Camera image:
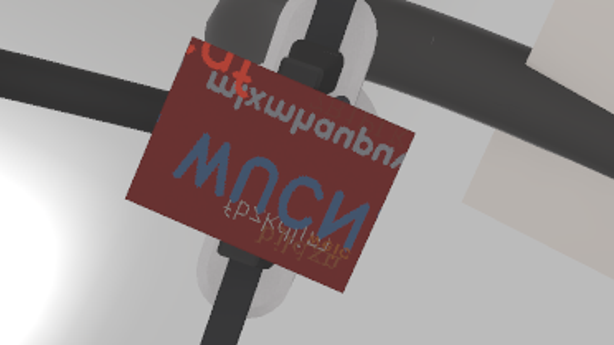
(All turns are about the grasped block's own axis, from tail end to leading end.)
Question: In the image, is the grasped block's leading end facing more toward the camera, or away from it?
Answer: toward
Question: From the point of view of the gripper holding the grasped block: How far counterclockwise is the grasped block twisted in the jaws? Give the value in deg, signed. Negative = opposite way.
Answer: 5
